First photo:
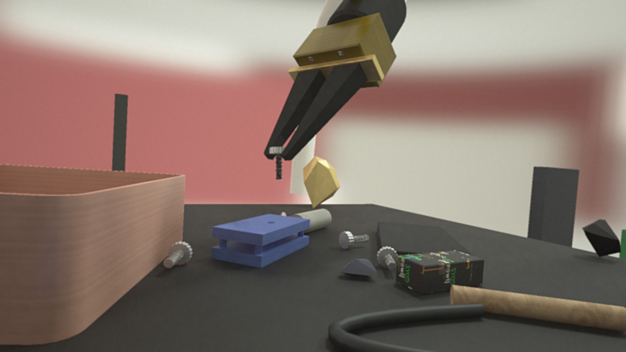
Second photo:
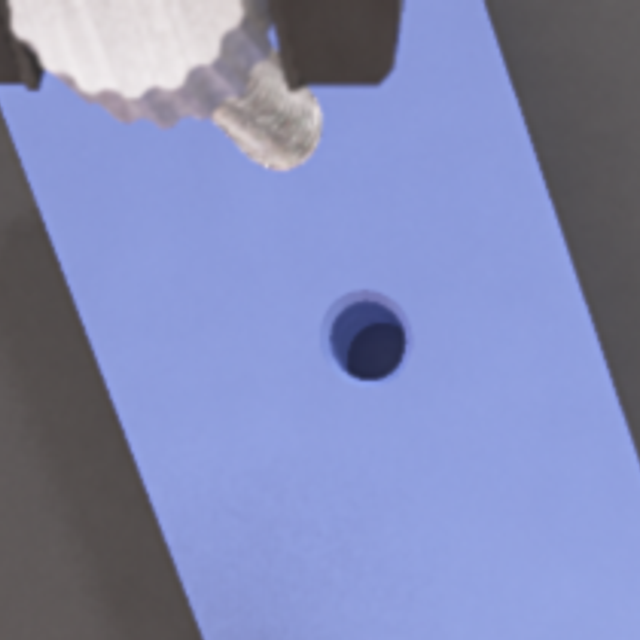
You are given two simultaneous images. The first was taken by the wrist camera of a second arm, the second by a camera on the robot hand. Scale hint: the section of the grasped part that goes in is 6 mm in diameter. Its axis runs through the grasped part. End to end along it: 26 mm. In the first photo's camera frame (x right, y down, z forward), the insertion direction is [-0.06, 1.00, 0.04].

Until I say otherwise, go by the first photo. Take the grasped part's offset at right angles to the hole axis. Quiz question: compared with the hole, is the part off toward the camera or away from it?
Away from it
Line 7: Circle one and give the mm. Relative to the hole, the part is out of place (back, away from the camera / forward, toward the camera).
Back, away from the camera, 3 mm
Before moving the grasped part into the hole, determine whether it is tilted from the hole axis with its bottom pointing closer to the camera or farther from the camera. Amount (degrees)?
3° closer
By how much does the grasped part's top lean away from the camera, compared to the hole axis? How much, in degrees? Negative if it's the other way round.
3
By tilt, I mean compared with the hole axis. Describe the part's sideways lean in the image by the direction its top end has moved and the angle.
Left, 4°
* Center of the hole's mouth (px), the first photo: (270, 222)
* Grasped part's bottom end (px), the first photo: (278, 180)
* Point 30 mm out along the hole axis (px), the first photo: (272, 184)
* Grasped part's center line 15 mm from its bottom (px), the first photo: (278, 161)
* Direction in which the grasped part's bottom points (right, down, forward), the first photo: [0.00, 1.00, -0.01]
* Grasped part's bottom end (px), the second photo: (280, 124)
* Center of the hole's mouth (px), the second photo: (366, 339)
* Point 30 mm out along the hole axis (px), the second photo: (278, 227)
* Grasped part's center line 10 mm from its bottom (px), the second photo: (226, 66)
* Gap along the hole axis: 33 mm
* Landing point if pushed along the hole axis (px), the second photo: (379, 270)
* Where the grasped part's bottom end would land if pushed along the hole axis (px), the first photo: (276, 222)
